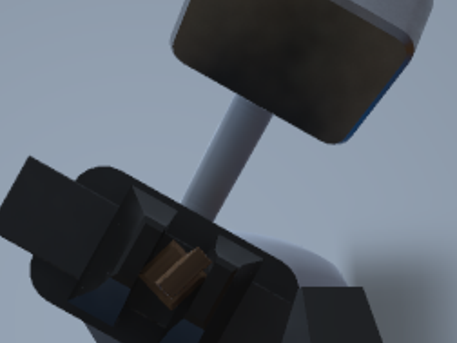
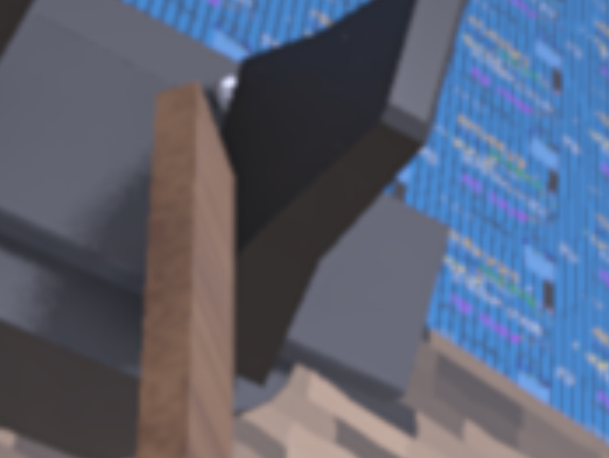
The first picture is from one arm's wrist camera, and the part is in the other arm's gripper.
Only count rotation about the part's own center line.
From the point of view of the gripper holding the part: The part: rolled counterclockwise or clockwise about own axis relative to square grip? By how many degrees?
Counterclockwise, 17.7 degrees
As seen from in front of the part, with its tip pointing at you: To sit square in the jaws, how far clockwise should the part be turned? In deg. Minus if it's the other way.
-17.7
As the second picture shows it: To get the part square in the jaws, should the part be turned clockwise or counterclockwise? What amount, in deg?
Clockwise, 17.7 degrees
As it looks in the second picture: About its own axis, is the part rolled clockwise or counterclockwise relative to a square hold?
Counterclockwise
